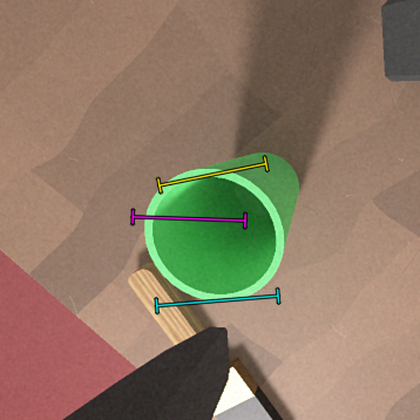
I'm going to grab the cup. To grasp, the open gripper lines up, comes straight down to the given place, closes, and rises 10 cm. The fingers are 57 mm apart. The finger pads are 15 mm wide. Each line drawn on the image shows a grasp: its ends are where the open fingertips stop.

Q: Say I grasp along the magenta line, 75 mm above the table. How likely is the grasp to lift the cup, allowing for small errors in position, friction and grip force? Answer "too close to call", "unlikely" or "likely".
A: likely
